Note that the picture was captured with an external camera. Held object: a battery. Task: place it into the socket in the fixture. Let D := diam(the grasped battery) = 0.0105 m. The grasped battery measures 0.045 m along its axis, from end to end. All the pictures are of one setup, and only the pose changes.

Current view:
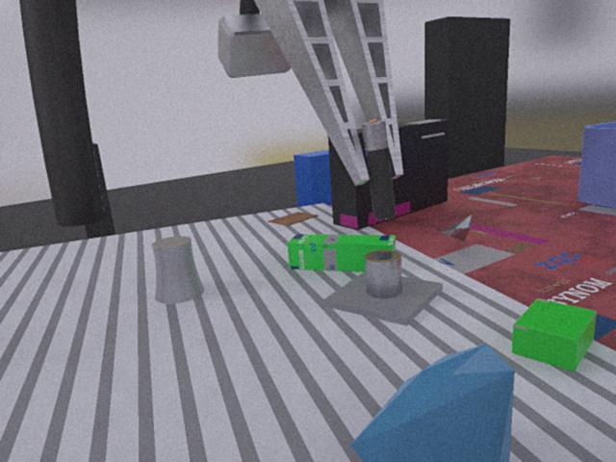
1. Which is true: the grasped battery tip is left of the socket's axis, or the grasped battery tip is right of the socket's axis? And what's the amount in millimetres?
1.5 mm right
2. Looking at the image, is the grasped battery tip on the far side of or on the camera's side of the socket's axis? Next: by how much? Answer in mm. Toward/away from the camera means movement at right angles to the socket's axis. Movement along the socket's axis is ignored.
1.0 mm to the far side
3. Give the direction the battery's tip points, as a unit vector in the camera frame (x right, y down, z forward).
[0.16, 0.95, 0.28]

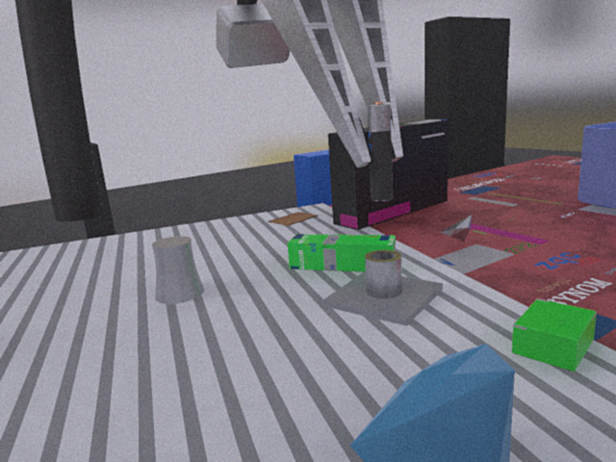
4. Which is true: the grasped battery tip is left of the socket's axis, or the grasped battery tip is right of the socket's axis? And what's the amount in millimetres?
0.3 mm right
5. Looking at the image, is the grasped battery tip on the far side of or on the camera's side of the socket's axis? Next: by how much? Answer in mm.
7.6 mm to the far side
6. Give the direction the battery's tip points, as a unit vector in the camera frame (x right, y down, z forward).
[0.08, 0.96, 0.28]

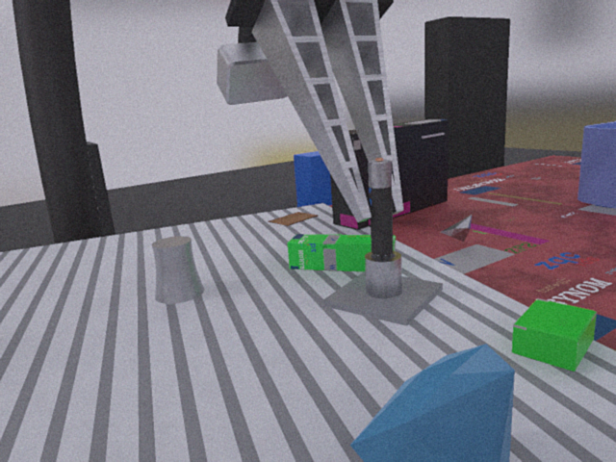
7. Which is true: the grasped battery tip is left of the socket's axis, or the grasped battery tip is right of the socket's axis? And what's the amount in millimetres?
0.3 mm left
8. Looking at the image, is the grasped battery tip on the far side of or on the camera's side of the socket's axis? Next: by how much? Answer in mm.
0.1 mm to the far side
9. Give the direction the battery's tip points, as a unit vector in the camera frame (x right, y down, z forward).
[0.07, 0.96, 0.28]
